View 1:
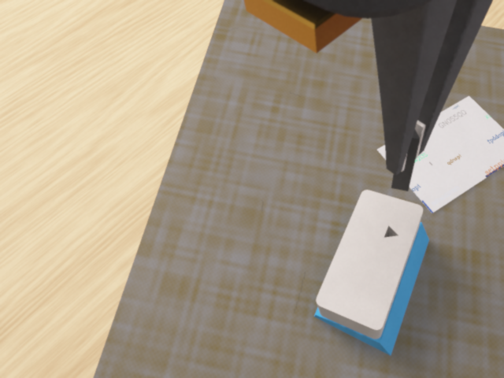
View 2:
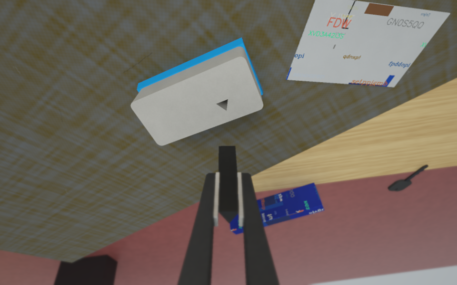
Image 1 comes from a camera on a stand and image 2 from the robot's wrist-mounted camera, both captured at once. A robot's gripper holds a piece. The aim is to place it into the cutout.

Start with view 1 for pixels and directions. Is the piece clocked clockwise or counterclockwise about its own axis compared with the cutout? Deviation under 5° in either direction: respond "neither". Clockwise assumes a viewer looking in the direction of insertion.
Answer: clockwise
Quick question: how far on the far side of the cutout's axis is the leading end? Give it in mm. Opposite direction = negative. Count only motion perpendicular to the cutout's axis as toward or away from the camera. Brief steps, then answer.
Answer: View 1: leading end at (400, 185), cutout at (390, 232)
View 2: leading end at (227, 149), cutout at (223, 104)
Let g be the gap along the axis, d the offset away from view 1's camera, and s the offset to the right in view 1
s ≈ 1.5 mm
In view 1 it looks 21.2 mm out along the axis: 0.44 g + 0.9 d - 0.01 s = 21.2
In view 2 it looks 19.6 mm out along the axis: 0.45 g - 0.54 d + 0.71 s = 19.6
Solving: g = 43.8 mm, d = 2.2 mm
So: 2.2
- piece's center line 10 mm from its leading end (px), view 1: (403, 173)
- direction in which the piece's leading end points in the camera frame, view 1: [0.19, 0.54, 0.82]
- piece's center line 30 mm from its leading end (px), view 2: (228, 201)
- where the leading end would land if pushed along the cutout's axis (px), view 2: (228, 104)
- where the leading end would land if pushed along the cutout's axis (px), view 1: (393, 229)
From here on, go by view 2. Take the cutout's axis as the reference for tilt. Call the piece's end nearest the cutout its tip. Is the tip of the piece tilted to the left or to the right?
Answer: The tip is tilted to the left.
